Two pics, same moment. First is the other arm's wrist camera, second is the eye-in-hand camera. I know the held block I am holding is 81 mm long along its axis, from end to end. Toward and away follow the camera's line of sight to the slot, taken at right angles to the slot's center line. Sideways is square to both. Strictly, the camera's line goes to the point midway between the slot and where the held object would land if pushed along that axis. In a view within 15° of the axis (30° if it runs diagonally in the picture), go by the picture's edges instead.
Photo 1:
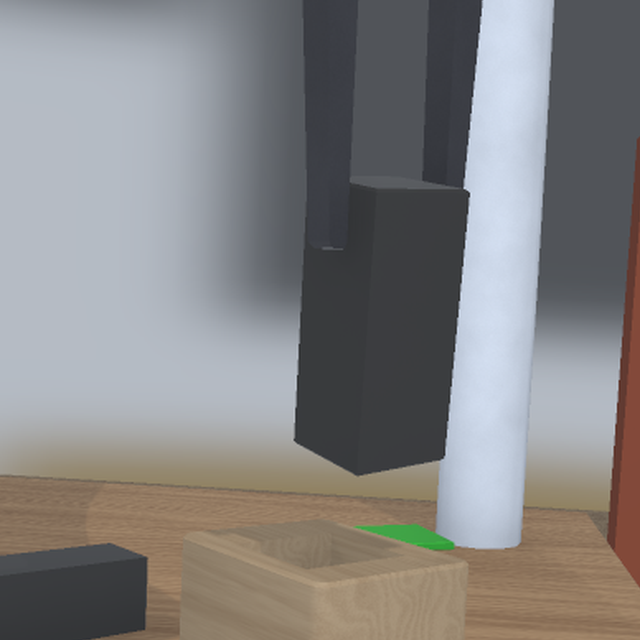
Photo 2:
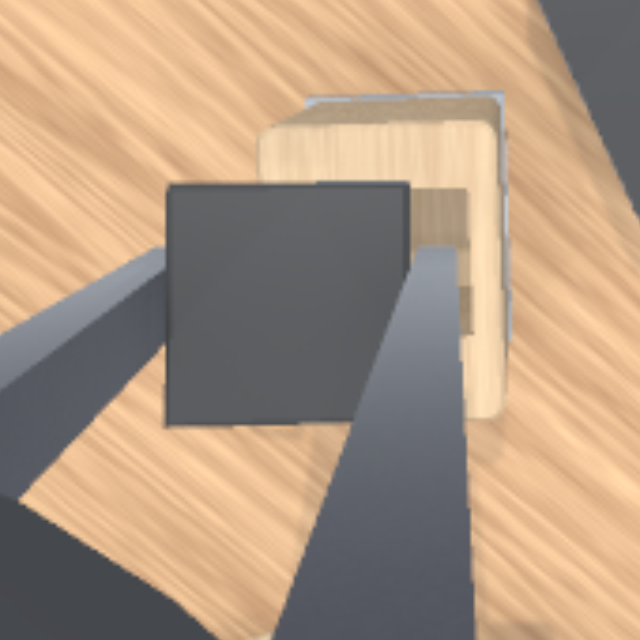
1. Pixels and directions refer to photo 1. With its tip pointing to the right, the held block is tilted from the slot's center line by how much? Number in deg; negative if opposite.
-1
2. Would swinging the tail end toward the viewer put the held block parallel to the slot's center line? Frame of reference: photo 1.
no
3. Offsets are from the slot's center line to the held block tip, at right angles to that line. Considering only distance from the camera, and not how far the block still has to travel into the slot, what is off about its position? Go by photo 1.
It is too close to the camera
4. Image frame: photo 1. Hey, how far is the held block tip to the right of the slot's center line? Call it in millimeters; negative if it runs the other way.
13.3
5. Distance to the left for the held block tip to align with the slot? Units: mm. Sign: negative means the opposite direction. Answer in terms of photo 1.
13.3
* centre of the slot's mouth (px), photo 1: x=320, y=549
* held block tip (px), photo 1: x=368, y=452
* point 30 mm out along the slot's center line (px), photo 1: x=324, y=453
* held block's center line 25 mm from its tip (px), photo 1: x=374, y=373
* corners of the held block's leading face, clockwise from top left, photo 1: x=297, y=444, x=378, y=431, x=440, y=460, x=357, y=476
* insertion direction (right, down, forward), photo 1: [-0.06, 0.99, 0.10]
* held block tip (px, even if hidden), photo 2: x=332, y=258
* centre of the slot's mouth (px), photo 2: x=394, y=264
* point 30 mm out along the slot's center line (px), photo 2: x=377, y=299
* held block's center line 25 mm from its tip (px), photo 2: x=322, y=268
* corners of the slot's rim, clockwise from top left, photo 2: x=314, y=192, x=467, y=187, x=473, y=335, x=323, y=340
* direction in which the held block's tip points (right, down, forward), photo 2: [-0.09, 0.05, 0.99]
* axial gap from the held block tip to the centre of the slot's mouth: 31.4 mm
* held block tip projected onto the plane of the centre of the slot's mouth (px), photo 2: x=355, y=226
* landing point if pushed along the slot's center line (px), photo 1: x=363, y=553
